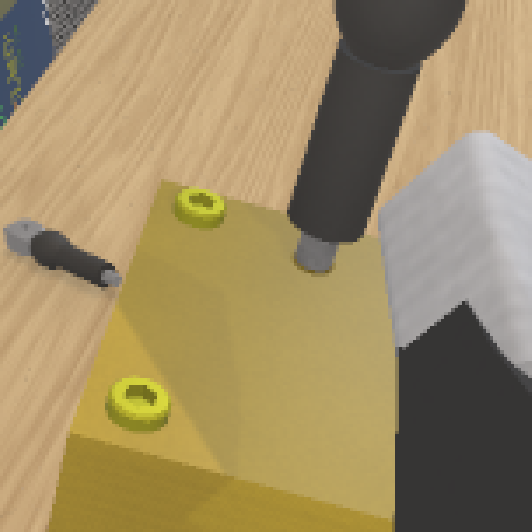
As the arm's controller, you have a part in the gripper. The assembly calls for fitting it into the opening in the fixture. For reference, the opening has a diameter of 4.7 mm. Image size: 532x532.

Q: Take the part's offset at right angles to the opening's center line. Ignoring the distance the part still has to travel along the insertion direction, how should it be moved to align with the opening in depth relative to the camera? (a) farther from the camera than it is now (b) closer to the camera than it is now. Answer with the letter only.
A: a
